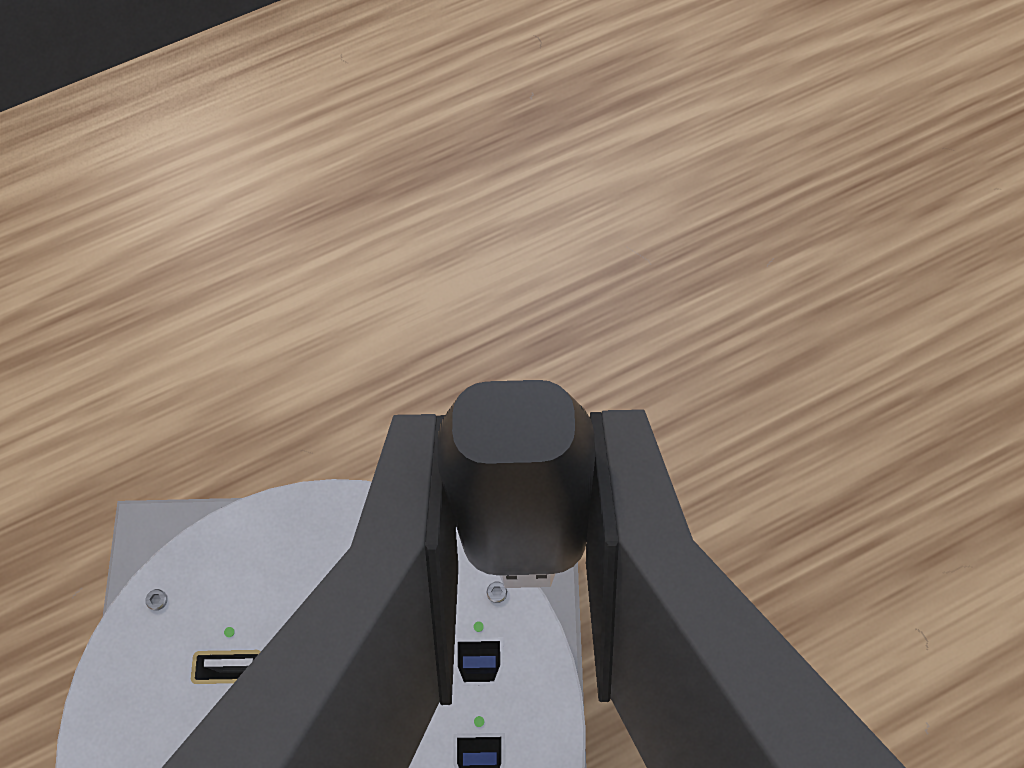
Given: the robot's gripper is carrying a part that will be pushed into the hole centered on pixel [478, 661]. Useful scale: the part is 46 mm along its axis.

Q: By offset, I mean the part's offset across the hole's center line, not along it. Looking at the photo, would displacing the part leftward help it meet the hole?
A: Yes
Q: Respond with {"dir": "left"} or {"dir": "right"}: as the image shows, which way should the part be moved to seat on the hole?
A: {"dir": "left"}
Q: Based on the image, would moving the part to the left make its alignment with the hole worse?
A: No
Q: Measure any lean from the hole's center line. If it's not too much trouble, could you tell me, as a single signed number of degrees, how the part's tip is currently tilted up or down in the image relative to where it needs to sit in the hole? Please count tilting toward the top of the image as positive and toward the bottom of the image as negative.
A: -2°
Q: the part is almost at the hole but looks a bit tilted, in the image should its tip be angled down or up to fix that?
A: its tip should be angled up.
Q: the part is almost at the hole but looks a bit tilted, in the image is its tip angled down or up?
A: its tip is angled down.
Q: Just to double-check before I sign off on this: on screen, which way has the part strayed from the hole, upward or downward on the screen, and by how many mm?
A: Upward, 3.2 mm
